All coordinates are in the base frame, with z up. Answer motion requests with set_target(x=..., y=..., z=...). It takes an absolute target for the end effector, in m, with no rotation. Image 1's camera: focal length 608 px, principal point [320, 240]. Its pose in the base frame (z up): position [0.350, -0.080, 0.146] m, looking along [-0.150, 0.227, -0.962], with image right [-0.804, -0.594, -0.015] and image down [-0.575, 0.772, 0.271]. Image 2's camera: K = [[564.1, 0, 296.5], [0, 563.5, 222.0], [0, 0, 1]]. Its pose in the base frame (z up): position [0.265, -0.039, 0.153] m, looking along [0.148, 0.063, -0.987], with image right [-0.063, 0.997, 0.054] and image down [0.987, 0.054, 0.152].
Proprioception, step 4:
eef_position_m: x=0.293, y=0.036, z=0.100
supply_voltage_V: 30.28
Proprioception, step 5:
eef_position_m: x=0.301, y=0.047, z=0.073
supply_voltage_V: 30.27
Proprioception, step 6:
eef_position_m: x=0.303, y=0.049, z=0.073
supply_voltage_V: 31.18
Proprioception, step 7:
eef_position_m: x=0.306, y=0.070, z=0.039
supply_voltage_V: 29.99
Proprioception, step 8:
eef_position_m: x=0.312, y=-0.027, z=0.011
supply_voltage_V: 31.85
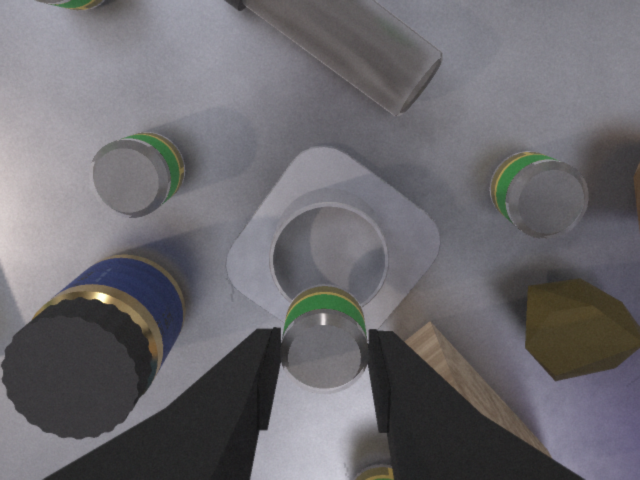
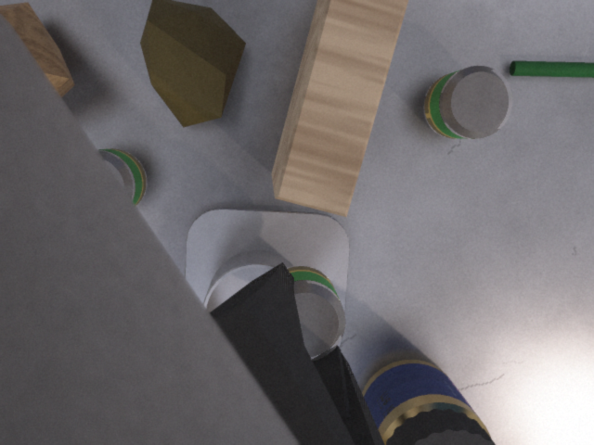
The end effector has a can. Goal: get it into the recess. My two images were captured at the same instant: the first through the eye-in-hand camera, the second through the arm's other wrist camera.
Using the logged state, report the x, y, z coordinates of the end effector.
x=0.312, y=-0.027, z=0.011
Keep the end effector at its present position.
set_target(x=0.312, y=-0.027, z=0.011)
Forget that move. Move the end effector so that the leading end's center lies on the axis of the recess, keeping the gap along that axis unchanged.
set_target(x=0.320, y=-0.039, z=0.011)
